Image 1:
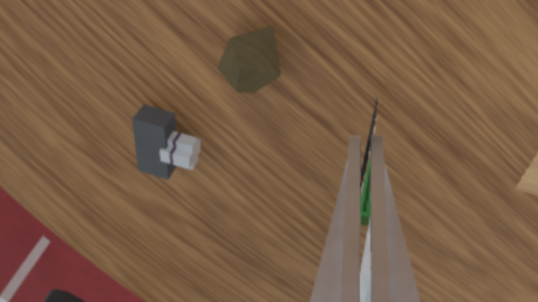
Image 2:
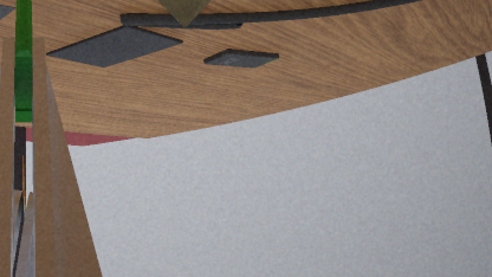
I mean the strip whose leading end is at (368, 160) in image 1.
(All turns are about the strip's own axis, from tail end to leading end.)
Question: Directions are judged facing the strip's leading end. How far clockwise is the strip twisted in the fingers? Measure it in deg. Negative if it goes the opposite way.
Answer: -11
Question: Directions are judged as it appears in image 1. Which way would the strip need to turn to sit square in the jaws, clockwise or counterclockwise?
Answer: Counterclockwise
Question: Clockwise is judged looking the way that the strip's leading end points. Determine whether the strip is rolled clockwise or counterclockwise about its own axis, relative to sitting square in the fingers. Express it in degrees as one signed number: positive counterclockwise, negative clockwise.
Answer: -11
